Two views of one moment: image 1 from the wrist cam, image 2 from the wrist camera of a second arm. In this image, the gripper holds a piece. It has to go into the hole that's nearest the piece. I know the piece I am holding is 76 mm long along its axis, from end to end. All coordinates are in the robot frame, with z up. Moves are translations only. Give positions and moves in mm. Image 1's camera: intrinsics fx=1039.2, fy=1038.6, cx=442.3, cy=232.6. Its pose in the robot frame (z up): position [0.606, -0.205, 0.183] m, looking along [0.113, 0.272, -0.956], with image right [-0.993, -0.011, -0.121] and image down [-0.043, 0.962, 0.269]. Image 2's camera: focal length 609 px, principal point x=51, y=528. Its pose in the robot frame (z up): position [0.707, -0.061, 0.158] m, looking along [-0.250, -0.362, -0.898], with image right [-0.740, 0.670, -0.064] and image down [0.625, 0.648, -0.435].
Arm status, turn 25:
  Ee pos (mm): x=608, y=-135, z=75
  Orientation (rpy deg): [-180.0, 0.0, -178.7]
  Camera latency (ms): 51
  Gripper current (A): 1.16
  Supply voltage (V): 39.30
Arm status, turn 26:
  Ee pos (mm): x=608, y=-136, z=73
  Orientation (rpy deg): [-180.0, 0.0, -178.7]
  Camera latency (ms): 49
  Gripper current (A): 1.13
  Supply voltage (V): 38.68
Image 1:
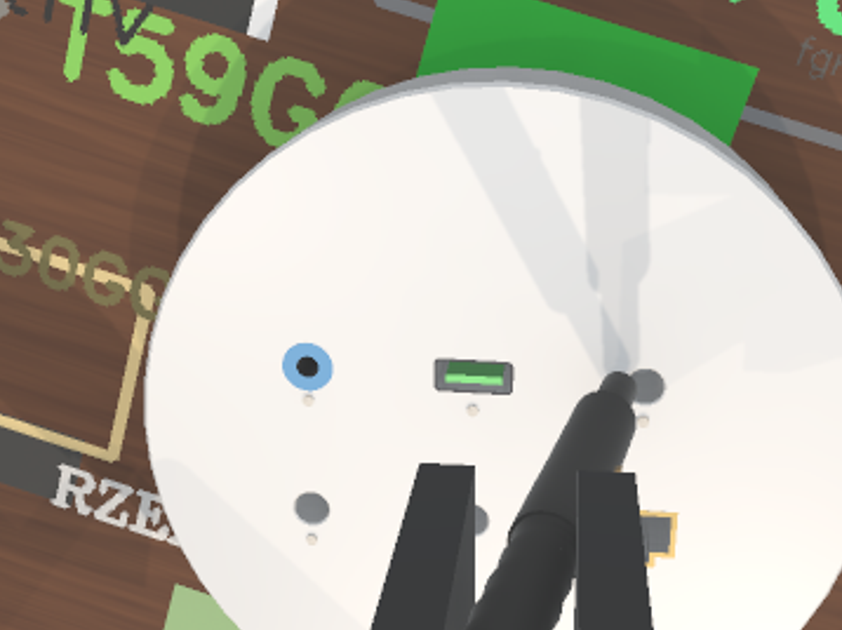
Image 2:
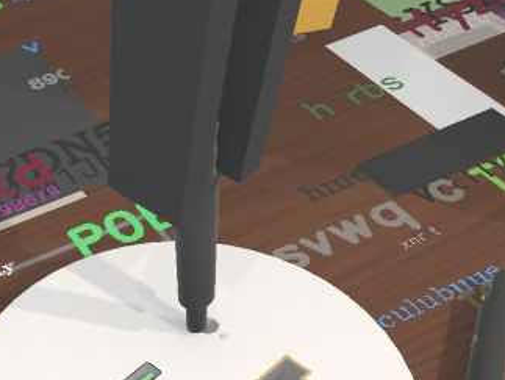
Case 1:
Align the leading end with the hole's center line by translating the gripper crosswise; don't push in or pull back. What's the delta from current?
x=-4, y=1, z=0

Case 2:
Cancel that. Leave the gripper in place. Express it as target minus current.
x=0, y=0, z=0
